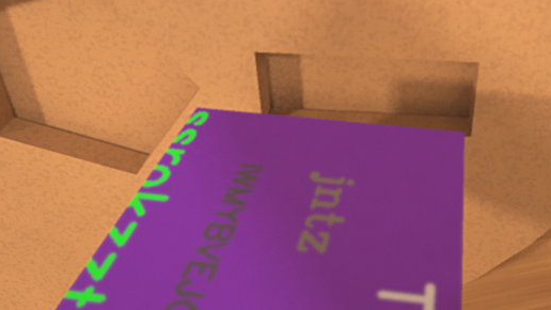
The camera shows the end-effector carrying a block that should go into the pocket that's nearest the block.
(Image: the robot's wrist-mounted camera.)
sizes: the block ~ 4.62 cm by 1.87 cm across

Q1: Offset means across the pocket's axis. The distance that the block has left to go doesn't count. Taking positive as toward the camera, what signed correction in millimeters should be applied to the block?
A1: -3 mm

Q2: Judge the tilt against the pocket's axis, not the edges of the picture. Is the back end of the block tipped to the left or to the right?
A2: left

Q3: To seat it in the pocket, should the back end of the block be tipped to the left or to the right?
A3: right

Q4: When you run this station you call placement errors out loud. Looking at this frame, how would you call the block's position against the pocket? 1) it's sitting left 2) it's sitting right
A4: 1

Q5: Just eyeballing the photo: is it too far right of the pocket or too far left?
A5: It's too far left.

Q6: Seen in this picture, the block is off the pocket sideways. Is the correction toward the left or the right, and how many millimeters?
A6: Toward the right, 5 mm
